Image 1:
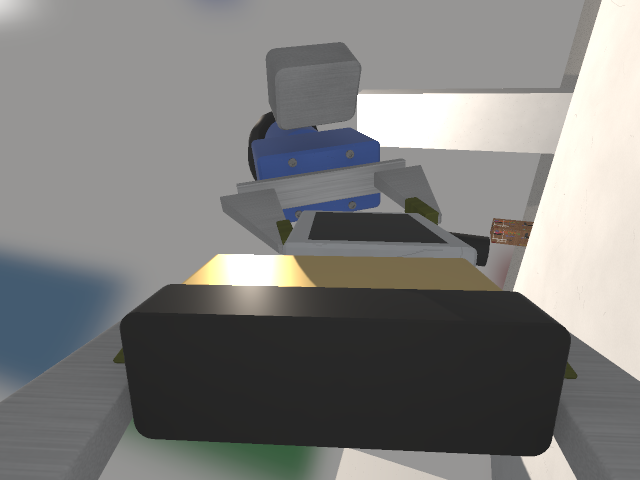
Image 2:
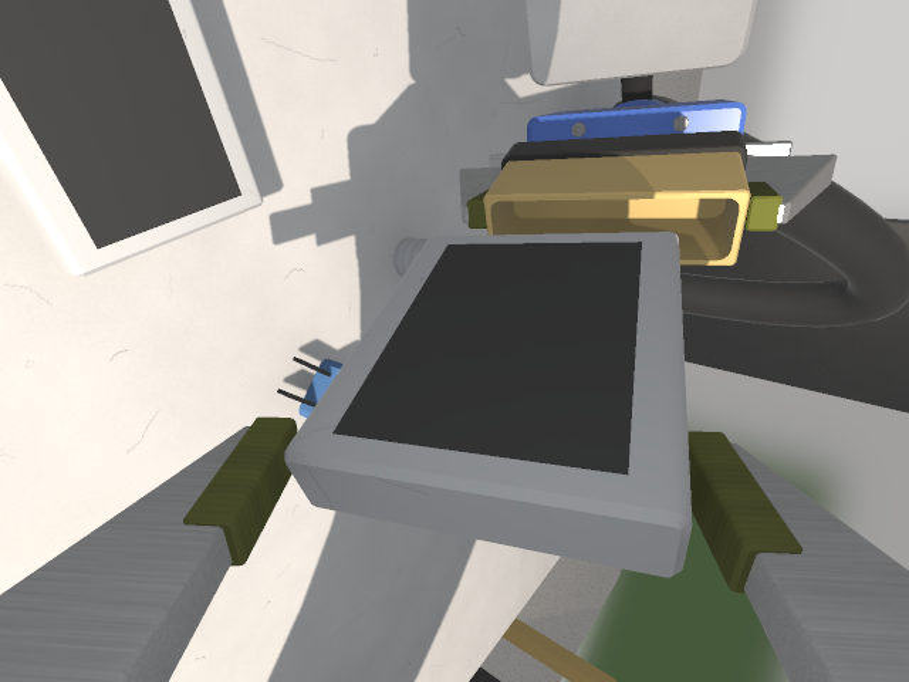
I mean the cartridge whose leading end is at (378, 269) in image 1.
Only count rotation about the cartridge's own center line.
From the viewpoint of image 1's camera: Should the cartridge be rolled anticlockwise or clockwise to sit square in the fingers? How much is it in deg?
Anticlockwise, 9°

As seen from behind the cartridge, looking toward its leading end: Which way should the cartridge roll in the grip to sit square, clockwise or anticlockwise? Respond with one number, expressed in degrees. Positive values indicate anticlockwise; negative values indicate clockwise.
-9
